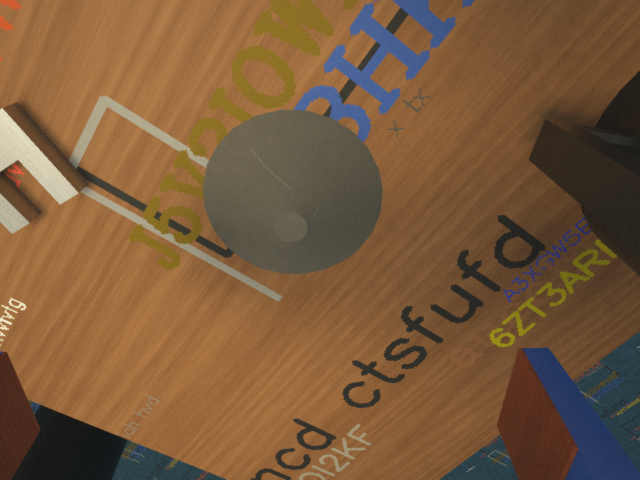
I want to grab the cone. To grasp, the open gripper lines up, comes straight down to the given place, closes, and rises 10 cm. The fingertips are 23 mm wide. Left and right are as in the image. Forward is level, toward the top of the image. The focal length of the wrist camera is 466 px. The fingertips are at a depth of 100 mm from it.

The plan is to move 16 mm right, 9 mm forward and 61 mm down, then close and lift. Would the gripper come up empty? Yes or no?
Yes
